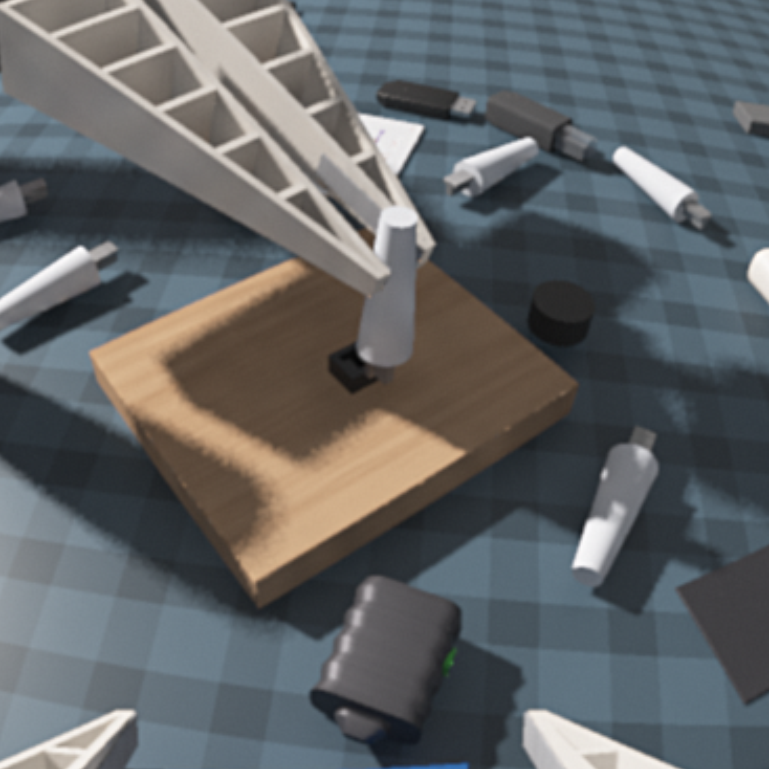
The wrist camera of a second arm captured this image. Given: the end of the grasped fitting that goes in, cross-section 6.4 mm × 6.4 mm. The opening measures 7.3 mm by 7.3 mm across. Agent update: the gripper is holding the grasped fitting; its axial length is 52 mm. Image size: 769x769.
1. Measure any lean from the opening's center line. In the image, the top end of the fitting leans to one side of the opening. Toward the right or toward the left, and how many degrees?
Toward the right, 2°
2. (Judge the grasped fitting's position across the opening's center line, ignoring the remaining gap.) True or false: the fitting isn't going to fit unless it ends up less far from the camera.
False
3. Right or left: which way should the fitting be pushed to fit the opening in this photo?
It should be pushed to the left.
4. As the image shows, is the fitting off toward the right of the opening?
Yes
